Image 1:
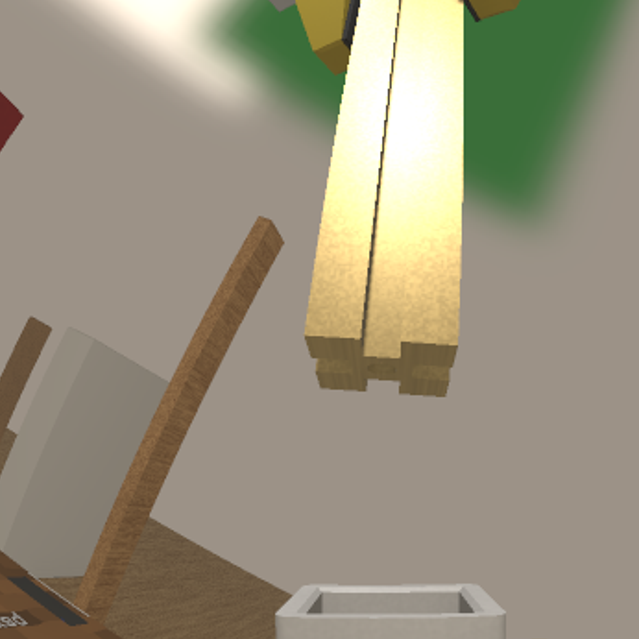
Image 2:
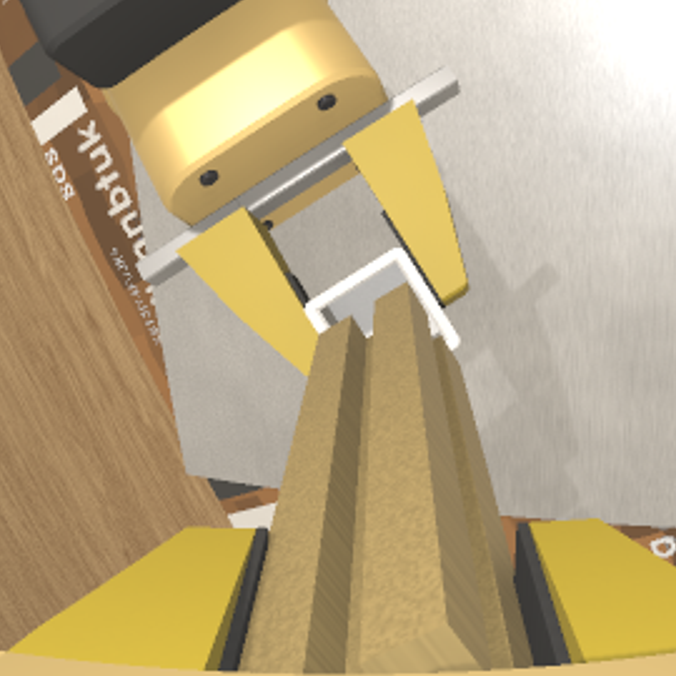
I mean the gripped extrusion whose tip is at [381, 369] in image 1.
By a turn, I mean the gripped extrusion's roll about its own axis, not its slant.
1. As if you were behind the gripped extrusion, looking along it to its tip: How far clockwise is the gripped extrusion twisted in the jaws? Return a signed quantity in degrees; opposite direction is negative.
-30

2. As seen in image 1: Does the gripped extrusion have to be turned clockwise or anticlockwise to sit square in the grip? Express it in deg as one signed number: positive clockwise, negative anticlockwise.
-30
